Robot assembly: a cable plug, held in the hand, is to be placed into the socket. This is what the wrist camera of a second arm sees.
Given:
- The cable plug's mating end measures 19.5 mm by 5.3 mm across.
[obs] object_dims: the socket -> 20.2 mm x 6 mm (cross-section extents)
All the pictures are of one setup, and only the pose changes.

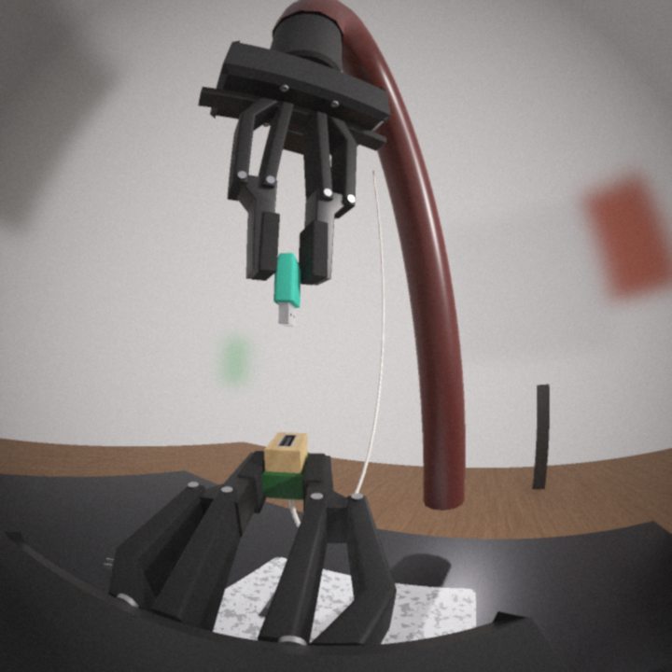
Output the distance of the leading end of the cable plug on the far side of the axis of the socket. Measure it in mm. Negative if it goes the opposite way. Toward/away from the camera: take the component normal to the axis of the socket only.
2.6

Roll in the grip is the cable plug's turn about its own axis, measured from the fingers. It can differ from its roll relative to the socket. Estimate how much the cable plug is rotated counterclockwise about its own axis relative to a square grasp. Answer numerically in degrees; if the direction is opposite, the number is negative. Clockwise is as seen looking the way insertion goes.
-29

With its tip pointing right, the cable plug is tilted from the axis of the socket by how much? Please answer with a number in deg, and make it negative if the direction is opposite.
0

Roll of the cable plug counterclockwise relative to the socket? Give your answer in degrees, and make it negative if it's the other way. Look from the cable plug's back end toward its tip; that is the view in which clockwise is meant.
0

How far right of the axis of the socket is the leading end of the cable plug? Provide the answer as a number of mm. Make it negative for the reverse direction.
0.2

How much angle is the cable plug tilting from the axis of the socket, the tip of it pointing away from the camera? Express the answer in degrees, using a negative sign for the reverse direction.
0
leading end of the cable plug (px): (287, 325)
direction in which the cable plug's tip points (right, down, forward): [0.00, 1.00, -0.05]

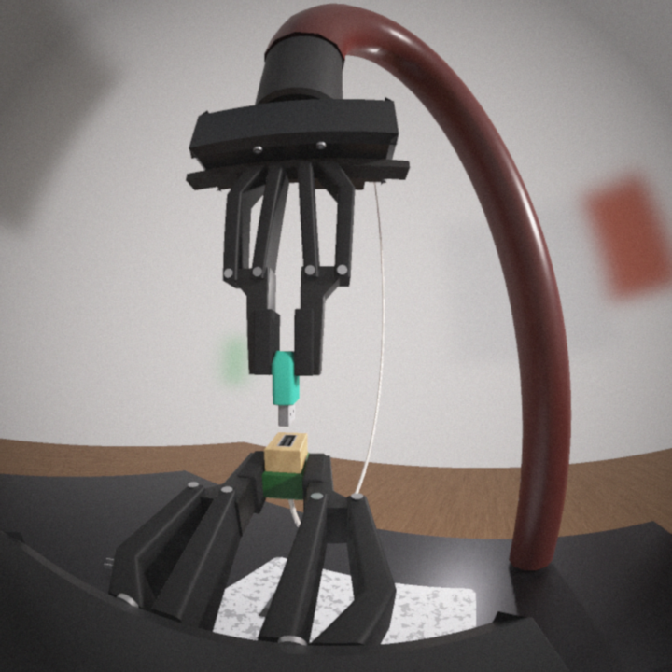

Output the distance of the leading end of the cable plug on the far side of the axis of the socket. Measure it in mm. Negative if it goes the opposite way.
0.0

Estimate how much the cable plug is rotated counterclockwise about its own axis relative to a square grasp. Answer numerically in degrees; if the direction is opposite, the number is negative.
0

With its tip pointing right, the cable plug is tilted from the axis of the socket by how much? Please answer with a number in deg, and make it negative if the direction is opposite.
0

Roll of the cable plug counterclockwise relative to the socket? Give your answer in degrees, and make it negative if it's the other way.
0

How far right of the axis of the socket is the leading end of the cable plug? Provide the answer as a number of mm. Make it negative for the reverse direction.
0.0

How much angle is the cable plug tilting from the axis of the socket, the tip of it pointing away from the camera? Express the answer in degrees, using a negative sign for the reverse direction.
0
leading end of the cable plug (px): (287, 421)
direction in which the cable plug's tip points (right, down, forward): [0.00, 1.00, -0.05]

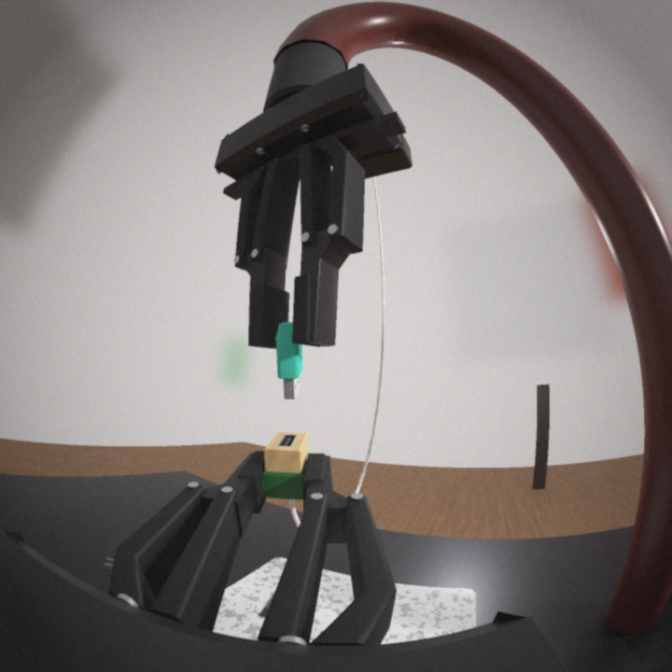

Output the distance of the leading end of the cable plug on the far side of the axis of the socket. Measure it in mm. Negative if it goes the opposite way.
2.2

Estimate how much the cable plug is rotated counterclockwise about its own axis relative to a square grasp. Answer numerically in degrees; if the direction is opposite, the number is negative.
31

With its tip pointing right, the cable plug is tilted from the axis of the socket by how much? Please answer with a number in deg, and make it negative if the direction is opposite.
2

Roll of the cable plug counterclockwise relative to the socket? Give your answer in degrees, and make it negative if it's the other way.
2

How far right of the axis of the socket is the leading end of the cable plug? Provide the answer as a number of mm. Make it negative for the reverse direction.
2.6

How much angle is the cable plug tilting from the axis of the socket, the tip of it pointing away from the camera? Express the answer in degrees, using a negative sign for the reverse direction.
8
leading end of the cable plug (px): (291, 393)
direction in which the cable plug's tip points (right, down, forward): [0.01, 1.00, 0.10]

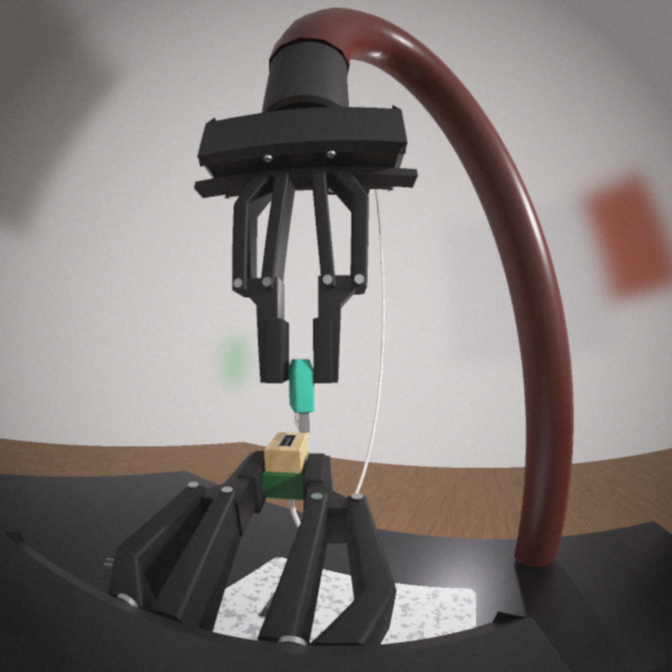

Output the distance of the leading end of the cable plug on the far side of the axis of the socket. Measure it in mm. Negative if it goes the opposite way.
2.2

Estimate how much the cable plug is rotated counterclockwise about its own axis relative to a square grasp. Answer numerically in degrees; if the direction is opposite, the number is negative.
16

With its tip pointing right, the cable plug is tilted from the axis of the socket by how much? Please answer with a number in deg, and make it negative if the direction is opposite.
1

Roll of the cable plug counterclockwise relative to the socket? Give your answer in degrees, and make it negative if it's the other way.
16

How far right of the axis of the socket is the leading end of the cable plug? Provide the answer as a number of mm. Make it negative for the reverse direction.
7.5

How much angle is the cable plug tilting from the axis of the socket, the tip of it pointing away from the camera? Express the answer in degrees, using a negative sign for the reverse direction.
0
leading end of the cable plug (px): (301, 428)
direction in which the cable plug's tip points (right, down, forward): [0.01, 1.00, -0.05]

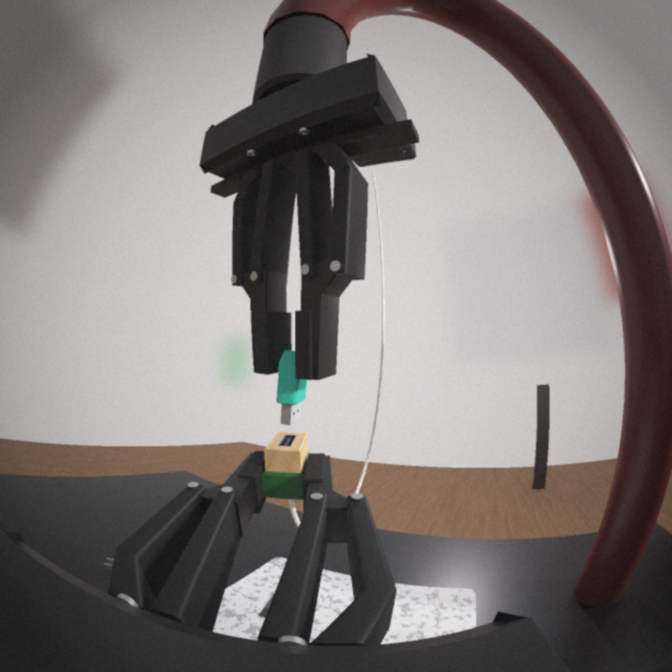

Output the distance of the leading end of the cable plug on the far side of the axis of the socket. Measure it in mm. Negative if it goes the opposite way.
1.9

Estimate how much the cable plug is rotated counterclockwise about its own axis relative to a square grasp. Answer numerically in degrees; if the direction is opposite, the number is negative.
22

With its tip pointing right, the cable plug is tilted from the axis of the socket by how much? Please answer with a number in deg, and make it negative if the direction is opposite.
-5

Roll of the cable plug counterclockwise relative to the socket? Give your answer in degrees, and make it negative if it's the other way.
-6

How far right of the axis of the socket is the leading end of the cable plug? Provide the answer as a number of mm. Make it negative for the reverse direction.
1.6
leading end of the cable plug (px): (290, 420)
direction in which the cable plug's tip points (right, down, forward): [-0.08, 1.00, -0.05]

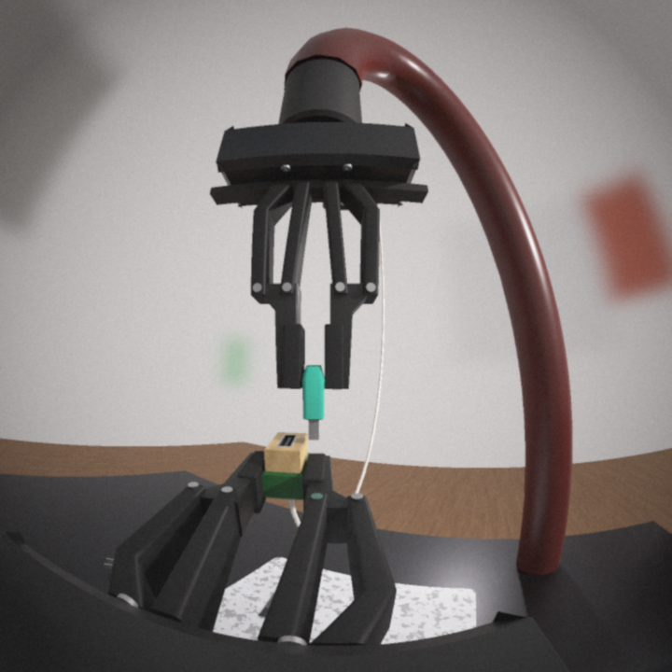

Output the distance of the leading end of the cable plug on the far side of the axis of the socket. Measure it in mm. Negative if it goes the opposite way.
1.4

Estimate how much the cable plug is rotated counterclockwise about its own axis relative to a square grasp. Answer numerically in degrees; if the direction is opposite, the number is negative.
2

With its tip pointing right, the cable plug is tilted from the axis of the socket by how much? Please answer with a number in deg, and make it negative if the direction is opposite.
0

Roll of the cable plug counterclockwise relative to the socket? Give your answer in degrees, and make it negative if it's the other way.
4

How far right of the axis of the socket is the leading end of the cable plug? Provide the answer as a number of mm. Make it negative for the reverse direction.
13.7

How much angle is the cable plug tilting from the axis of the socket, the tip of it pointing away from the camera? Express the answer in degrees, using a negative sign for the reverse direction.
0
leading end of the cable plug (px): (314, 434)
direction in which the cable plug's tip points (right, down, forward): [0.00, 1.00, -0.05]

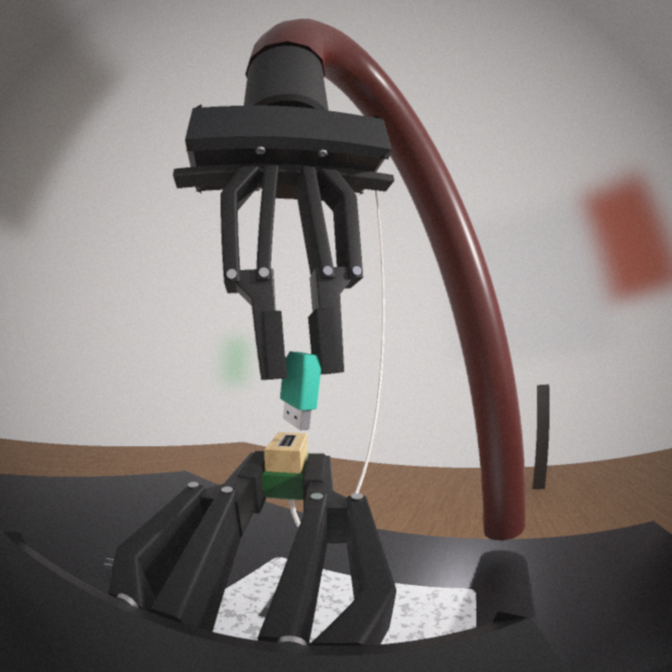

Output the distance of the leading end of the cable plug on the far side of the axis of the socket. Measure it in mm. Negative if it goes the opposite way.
-2.0

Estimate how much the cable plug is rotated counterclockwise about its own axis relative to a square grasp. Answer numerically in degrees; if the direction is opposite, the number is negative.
19

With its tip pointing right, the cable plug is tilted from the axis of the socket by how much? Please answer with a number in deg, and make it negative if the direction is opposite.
-6

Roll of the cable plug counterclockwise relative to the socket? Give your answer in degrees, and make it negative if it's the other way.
36

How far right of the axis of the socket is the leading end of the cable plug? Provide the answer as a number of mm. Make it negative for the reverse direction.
4.1

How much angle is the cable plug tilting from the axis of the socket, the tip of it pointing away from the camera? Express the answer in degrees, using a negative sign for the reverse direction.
4
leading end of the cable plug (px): (295, 424)
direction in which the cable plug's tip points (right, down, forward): [-0.12, 0.99, 0.00]
